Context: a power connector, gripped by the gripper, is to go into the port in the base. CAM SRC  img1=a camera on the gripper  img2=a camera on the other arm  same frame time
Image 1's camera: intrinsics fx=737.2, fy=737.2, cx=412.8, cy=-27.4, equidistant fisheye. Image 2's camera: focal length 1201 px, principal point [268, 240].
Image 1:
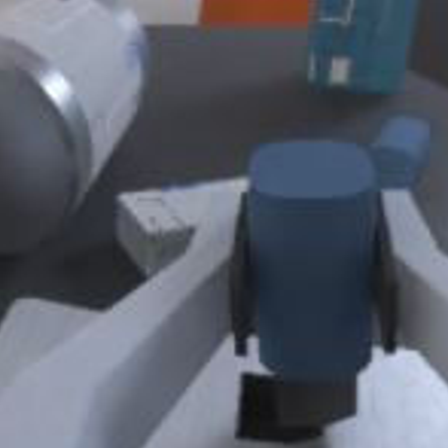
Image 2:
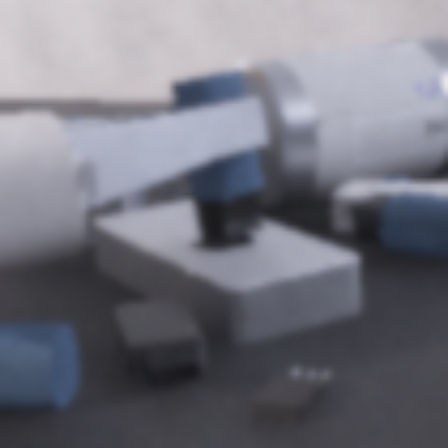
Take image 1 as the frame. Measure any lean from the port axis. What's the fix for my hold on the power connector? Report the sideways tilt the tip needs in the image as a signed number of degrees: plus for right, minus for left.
-8°
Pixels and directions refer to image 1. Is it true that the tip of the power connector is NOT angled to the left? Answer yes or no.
yes
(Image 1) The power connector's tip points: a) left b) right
b
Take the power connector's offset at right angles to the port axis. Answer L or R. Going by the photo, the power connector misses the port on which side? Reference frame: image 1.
R
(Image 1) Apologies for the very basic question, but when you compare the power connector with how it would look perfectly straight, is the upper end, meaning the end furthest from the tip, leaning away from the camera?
No
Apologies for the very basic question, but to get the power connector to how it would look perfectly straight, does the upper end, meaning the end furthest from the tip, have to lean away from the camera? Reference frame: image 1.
Yes
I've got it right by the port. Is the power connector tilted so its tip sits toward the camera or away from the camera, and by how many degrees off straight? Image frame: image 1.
Tip away from the camera, 4°
